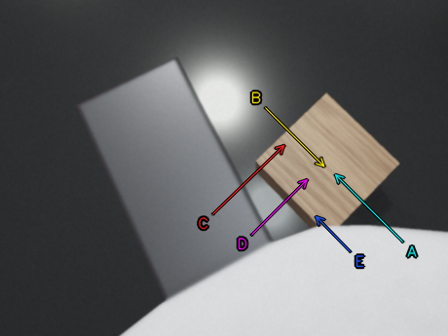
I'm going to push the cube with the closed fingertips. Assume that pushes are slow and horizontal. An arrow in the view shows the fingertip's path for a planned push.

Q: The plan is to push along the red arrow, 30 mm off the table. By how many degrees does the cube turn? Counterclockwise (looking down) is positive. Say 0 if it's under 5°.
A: -35
